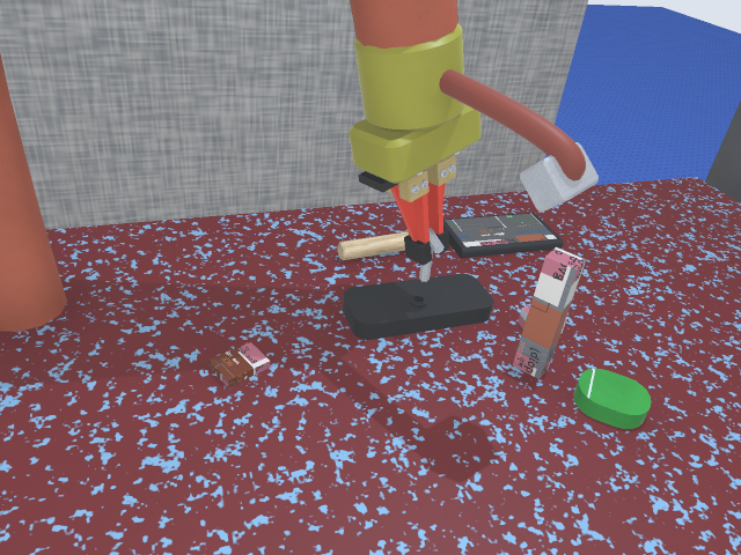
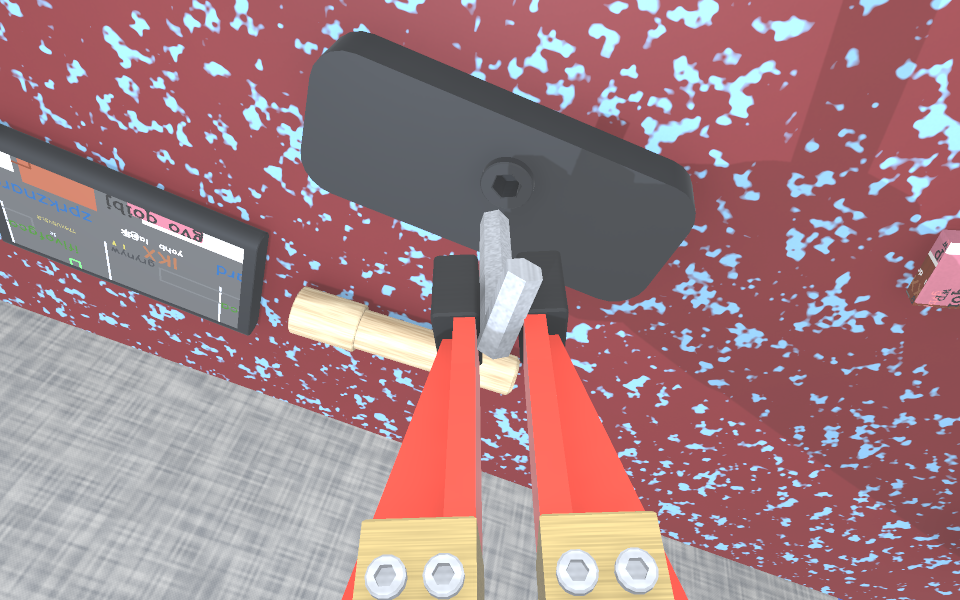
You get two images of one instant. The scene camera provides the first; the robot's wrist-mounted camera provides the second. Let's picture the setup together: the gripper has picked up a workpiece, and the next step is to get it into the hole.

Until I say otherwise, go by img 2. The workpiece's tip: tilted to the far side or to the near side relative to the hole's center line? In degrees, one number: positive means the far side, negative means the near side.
9

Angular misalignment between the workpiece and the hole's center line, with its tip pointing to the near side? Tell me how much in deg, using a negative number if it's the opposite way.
-9

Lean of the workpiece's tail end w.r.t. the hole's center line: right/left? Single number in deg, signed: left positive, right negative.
-9

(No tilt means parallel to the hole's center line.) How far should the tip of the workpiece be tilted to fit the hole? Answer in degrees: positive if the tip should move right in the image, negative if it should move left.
+9°

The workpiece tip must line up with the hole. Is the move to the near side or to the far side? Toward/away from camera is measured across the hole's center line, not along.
Far side

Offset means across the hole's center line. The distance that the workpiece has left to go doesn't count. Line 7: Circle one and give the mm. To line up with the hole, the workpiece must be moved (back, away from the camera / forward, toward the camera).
Back, away from the camera, 2.0 mm
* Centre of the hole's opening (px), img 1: (418, 298)
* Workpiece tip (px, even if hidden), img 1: (424, 278)
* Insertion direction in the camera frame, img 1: [-0.10, 0.82, 0.56]
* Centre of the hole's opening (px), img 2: (506, 186)
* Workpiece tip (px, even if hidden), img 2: (494, 221)
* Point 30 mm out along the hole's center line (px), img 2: (487, 249)
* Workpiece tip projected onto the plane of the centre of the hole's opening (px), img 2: (506, 180)
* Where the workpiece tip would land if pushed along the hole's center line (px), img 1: (420, 300)

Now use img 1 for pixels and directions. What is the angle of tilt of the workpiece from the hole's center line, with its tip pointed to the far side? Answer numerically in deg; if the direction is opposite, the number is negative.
13
